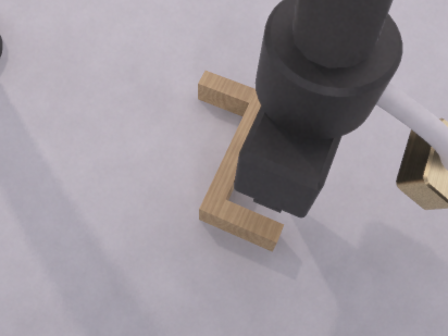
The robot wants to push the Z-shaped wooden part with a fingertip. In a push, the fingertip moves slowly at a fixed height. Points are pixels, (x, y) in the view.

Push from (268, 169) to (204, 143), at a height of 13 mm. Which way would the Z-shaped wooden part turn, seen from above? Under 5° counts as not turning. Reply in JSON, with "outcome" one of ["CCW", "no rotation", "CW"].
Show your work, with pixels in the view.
In the view, it goes mostly left.
The center of mass is at (236, 155).
The push's line passes through the center of mass.
Pushing left, through the center of mass, slides it with almost no turn.
Answer: {"outcome": "no rotation"}
